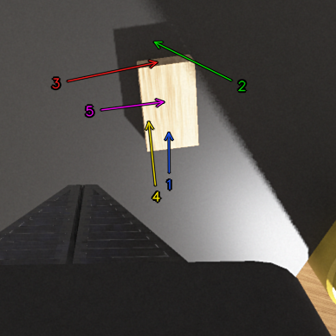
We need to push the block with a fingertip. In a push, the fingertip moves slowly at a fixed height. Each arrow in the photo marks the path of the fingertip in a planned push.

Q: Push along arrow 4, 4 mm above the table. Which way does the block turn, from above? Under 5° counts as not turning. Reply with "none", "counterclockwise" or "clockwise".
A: clockwise
